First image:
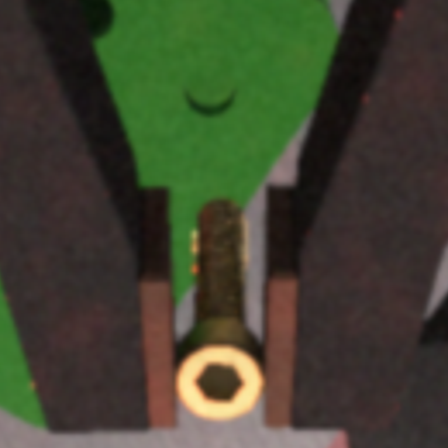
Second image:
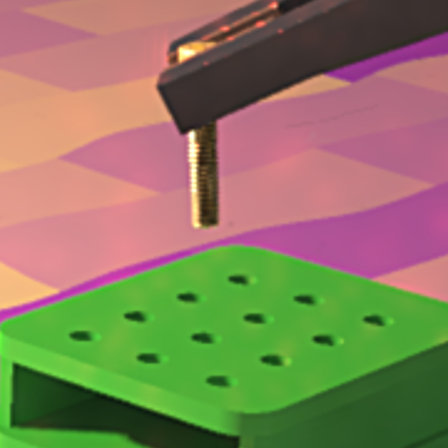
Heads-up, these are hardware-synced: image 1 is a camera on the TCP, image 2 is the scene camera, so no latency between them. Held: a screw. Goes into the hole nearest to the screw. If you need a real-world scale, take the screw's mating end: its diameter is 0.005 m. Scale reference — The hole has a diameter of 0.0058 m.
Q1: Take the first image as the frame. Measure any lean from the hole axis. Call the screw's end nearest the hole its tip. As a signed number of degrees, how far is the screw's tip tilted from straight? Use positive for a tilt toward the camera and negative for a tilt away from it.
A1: +5°
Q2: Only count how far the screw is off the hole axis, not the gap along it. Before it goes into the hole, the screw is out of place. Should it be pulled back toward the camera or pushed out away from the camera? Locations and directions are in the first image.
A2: Pulled back
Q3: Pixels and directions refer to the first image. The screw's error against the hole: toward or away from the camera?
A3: Away
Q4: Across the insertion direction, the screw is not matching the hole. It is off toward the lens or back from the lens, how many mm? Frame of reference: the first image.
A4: Back from the lens, 4.5 mm.
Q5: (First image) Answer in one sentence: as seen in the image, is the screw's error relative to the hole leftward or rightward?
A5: Its error is rightward.
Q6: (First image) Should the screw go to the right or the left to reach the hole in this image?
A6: The left
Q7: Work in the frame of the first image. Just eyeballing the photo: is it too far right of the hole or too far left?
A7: It's too far right.
